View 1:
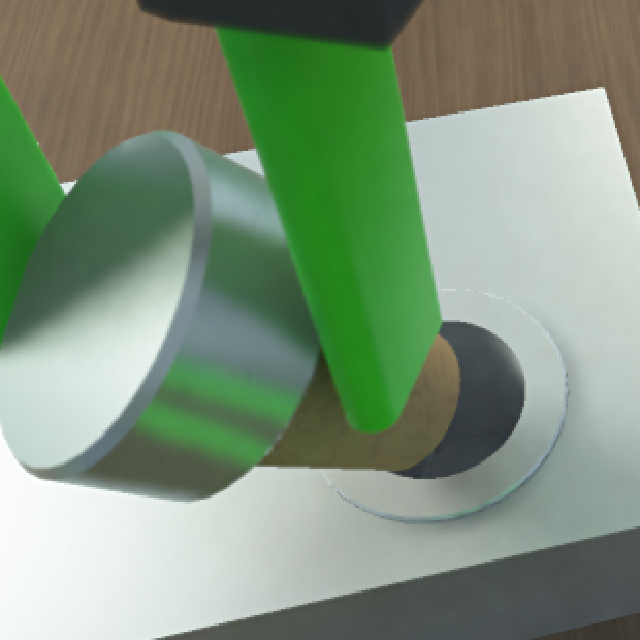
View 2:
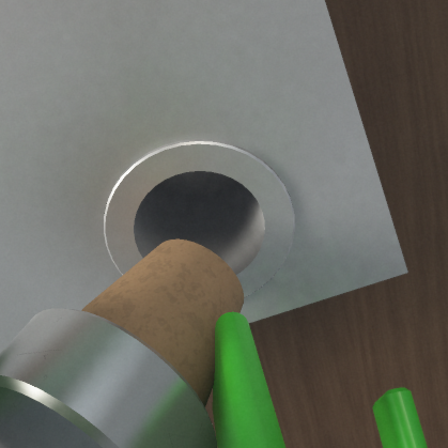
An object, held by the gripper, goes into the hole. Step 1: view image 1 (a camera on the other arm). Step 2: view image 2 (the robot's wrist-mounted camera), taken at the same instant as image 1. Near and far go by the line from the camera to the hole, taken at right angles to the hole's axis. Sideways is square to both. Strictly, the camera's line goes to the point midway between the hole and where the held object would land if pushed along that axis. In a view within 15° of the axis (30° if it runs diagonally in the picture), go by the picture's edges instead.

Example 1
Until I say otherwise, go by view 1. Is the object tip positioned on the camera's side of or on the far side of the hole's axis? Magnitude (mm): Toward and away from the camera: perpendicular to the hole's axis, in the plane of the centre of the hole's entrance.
camera's side, 3.8 mm
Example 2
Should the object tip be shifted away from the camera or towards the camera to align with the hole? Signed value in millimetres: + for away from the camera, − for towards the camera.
3.8
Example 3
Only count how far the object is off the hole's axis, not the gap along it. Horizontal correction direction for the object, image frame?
right
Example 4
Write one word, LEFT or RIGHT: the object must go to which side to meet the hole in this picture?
RIGHT
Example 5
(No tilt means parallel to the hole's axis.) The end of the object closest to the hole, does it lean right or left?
It leans right.
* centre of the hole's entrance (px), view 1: (436, 396)
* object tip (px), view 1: (406, 399)
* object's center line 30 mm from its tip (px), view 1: (188, 328)
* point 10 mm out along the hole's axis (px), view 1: (418, 361)
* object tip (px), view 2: (197, 279)
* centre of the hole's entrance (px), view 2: (199, 230)
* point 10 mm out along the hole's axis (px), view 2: (200, 258)
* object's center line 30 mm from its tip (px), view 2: (102, 413)
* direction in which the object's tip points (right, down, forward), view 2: [0.49, -0.51, 0.70]
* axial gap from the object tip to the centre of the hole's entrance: 8.9 mm
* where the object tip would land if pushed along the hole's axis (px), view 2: (196, 253)
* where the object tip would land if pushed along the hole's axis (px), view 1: (423, 428)
